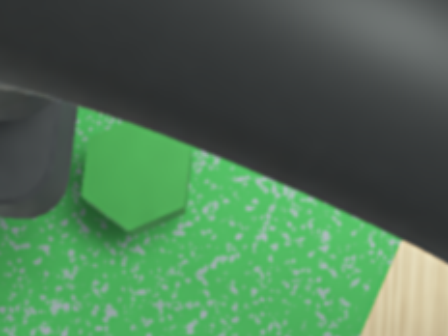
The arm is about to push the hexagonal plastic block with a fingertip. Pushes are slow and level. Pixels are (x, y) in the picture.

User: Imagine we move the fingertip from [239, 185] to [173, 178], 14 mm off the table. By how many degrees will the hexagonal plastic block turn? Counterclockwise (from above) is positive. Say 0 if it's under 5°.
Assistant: 0
